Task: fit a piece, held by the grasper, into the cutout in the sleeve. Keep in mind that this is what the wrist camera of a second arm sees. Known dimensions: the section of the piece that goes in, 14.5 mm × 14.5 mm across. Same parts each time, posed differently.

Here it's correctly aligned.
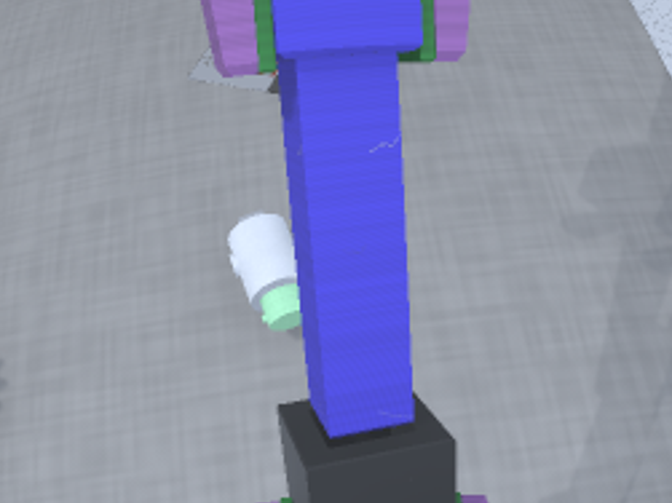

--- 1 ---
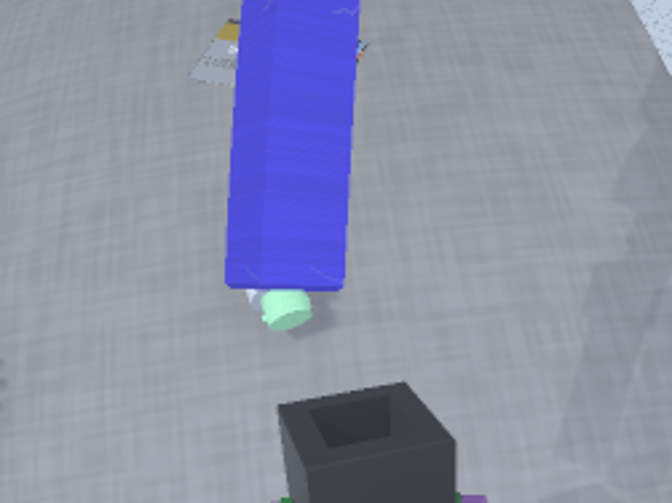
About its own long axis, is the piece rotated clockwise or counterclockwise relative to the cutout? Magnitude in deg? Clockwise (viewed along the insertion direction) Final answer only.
counterclockwise, 16°
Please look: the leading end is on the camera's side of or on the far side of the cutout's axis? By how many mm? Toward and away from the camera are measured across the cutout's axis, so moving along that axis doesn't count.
far side, 1 mm
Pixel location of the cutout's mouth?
(360, 420)
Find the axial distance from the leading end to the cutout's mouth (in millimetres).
24 mm

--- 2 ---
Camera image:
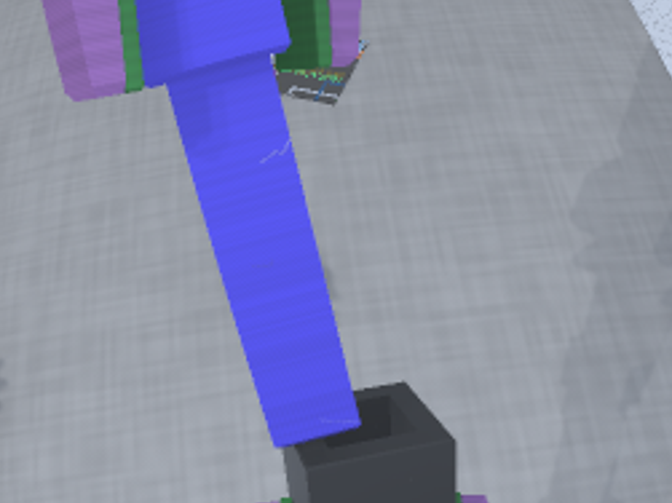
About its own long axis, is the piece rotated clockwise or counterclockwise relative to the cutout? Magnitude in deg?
clockwise, 8°
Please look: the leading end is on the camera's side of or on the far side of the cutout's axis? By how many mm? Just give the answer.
camera's side, 1 mm
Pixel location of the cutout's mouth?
(360, 420)
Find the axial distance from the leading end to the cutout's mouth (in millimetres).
1 mm

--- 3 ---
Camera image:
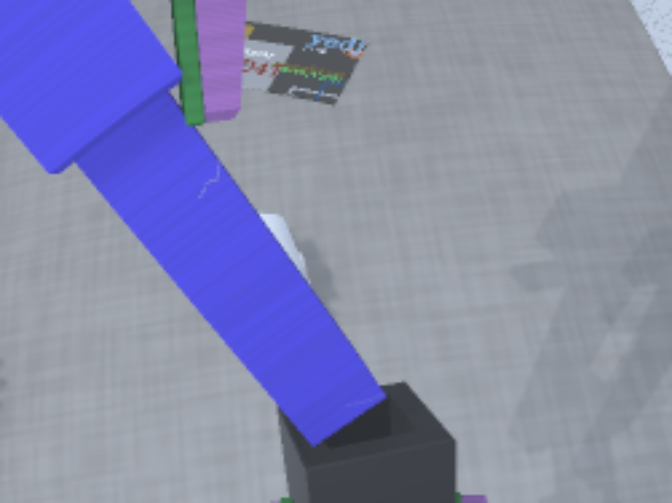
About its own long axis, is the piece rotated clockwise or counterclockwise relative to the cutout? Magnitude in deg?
clockwise, 1°
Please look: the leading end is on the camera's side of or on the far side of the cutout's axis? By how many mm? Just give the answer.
camera's side, 1 mm
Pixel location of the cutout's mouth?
(360, 420)
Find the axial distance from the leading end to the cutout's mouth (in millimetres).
4 mm

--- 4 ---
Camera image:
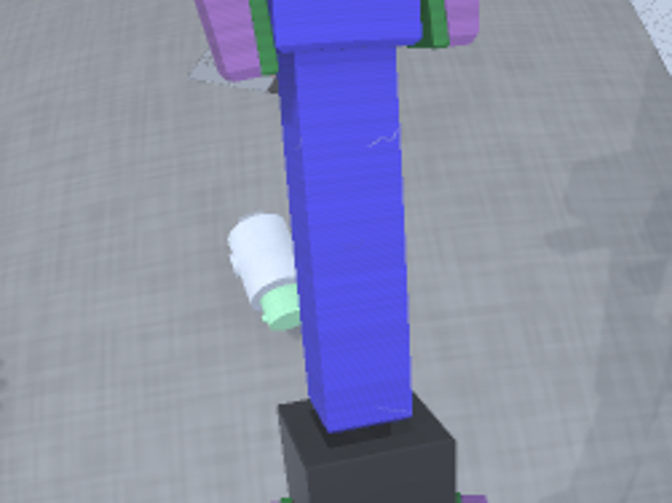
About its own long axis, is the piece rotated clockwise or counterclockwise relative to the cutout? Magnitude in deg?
0°
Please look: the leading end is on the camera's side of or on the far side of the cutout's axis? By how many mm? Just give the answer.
0 mm
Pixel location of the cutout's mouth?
(360, 420)
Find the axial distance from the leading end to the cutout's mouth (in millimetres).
2 mm

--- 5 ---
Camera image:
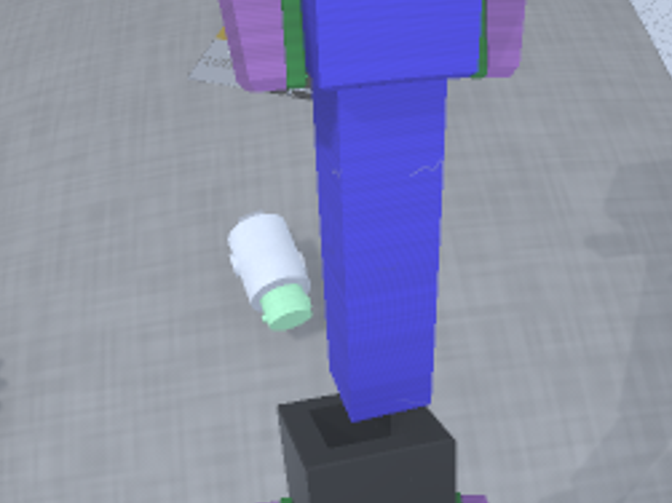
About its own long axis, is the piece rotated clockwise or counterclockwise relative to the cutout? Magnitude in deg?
0°
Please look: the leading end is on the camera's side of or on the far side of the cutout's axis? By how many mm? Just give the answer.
far side, 7 mm
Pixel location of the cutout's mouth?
(360, 420)
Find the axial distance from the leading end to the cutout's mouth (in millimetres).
2 mm

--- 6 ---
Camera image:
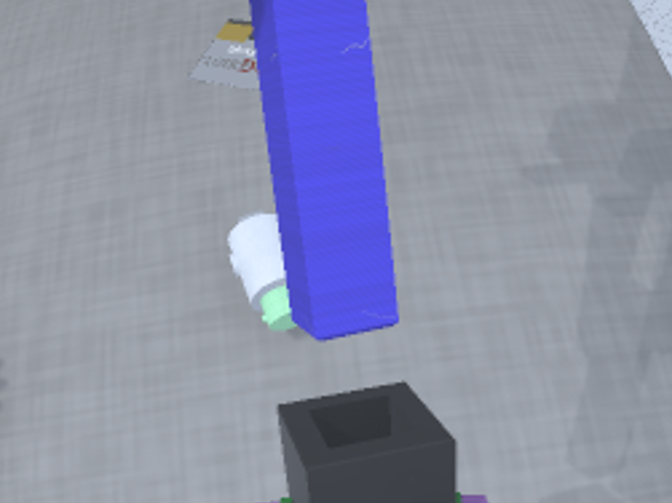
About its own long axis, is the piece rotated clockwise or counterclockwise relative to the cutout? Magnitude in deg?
counterclockwise, 5°
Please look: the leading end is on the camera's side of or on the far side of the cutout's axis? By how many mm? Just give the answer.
far side, 6 mm
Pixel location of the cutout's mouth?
(360, 420)
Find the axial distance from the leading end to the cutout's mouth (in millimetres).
16 mm

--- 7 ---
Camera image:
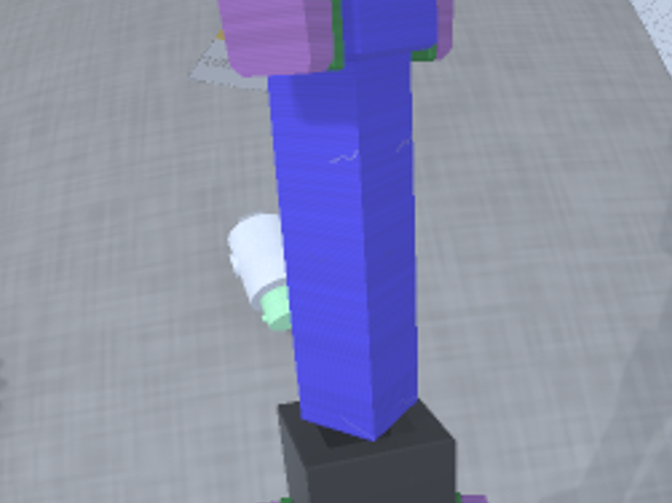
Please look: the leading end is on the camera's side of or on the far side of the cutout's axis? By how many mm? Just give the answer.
0 mm
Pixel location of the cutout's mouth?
(360, 420)
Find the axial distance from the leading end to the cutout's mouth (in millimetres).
2 mm
